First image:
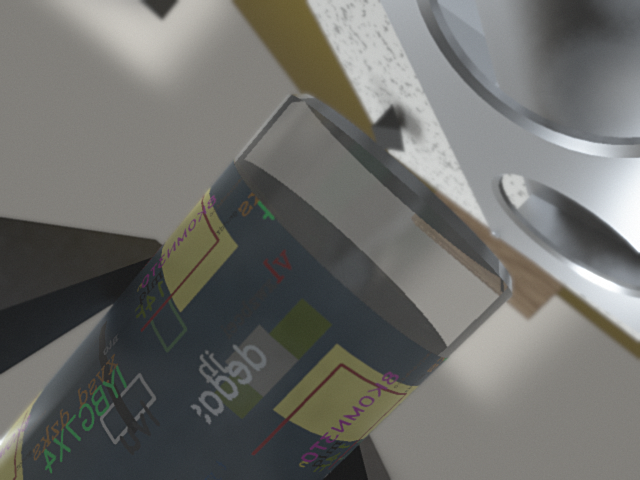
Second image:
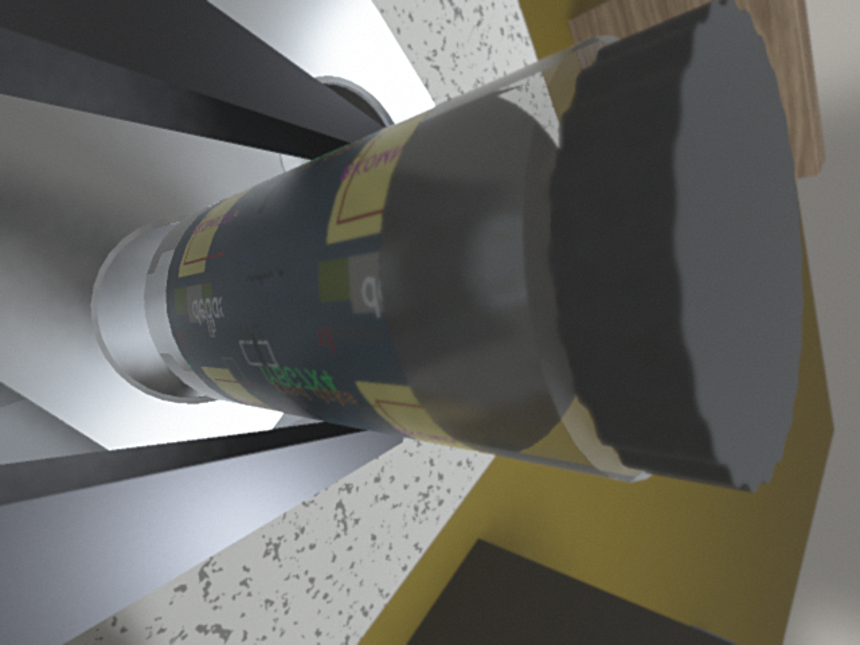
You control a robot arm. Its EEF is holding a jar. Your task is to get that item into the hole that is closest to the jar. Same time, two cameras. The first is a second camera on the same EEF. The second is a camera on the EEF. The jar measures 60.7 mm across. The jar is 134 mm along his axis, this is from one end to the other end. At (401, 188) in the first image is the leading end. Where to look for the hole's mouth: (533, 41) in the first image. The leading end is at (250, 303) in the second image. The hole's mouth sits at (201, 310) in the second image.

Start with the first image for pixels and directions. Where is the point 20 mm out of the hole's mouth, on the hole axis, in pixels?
(461, 115)
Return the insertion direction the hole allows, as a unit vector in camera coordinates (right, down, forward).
[0.68, -0.72, -0.09]
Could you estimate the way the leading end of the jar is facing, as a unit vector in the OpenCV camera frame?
[0.67, -0.73, -0.14]
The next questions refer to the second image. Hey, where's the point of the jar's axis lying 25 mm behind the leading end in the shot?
(293, 298)
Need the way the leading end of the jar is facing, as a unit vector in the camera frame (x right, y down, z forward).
[-0.71, 0.02, 0.70]
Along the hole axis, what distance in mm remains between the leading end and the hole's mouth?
39 mm
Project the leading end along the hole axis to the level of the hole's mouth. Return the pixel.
(205, 305)
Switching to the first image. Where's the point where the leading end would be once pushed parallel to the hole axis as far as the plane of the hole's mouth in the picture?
(535, 48)
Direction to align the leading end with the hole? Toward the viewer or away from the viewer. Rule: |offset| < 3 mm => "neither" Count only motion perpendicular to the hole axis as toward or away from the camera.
neither
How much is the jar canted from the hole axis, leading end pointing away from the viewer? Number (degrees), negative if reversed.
-2.9
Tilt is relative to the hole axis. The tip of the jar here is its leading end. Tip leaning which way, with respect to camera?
Toward the camera.
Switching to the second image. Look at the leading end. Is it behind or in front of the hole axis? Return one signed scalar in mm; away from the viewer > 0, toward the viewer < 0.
1
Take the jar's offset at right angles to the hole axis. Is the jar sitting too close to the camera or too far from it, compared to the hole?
Too far
